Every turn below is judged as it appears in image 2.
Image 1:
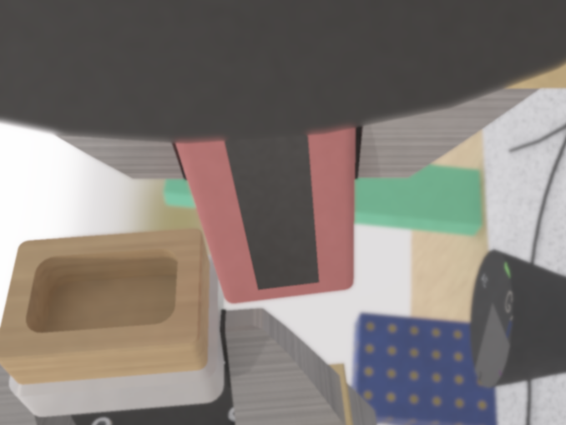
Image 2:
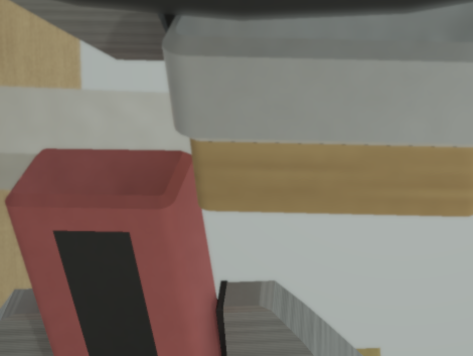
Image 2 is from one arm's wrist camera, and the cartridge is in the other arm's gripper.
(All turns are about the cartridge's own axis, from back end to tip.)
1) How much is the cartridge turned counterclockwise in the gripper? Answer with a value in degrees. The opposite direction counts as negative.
-6

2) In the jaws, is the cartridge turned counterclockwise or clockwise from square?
Clockwise
